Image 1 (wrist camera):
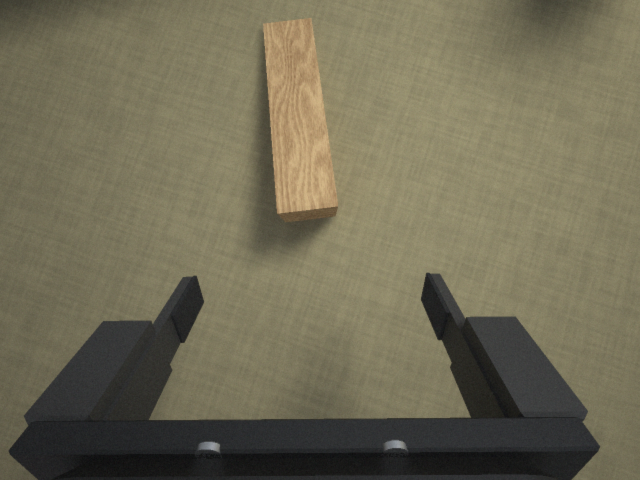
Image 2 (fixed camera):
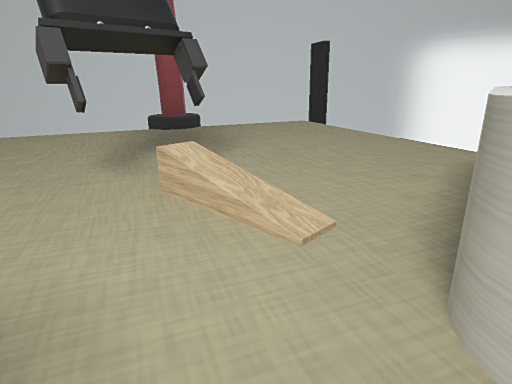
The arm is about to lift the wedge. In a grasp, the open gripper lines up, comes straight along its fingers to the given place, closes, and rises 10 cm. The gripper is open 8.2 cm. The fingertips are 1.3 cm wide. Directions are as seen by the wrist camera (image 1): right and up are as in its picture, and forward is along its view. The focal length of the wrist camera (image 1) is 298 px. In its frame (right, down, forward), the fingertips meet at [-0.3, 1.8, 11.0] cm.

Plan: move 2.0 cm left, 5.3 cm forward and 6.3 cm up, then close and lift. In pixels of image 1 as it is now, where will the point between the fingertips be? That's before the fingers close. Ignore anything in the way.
[277, 156]

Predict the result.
It's held firmly, and lifts cleanly.
